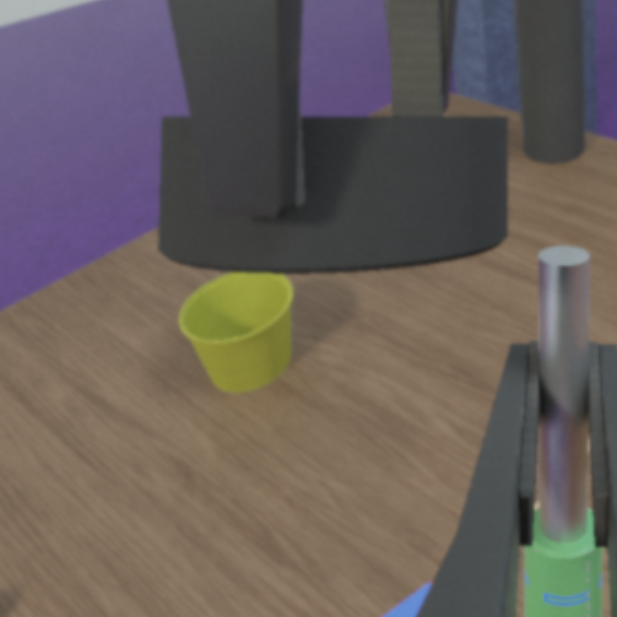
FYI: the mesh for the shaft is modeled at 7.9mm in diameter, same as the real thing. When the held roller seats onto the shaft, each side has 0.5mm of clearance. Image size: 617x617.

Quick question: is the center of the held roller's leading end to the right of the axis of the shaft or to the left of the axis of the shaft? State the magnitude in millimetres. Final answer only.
32.0 mm left
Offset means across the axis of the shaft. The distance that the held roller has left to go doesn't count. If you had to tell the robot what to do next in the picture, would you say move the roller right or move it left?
I'd say move it right.
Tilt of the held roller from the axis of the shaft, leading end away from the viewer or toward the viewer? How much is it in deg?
11° toward
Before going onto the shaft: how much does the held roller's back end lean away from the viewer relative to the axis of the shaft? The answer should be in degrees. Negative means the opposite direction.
11
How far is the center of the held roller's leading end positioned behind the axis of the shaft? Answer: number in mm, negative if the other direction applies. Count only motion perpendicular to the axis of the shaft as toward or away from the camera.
-8.6
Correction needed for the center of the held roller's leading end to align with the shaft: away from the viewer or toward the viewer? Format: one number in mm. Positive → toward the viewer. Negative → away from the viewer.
-8.6
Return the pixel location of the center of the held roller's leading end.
[342, 241]
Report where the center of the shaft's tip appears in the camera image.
[563, 255]
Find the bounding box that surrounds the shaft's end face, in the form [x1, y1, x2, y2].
[538, 246, 589, 265]
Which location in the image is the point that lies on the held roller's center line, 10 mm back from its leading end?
[343, 168]
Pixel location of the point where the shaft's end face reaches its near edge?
[567, 265]
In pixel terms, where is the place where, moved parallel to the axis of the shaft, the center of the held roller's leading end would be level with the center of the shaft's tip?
[344, 289]
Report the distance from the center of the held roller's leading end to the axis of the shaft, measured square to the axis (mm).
33.2
